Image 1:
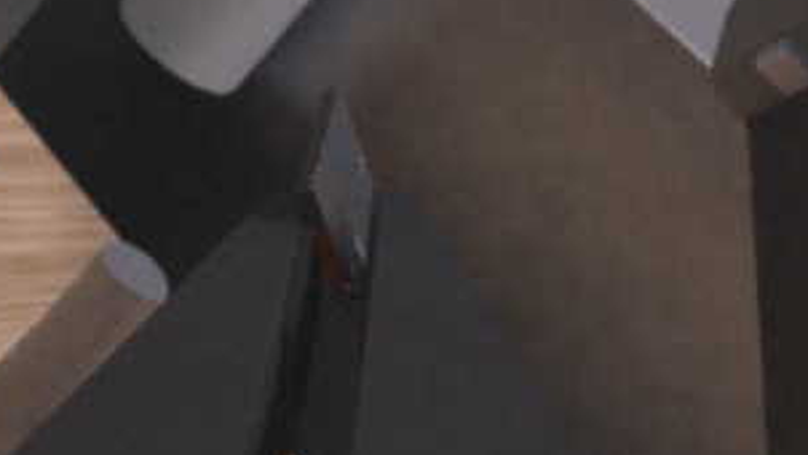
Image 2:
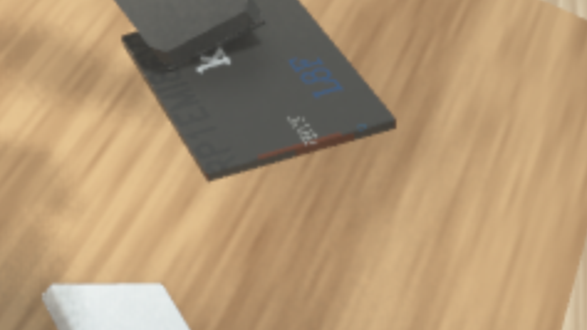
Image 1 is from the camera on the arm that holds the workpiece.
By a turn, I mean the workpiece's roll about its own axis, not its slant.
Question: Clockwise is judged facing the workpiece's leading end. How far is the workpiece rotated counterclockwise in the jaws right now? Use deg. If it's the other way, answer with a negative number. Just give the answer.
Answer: -17.8
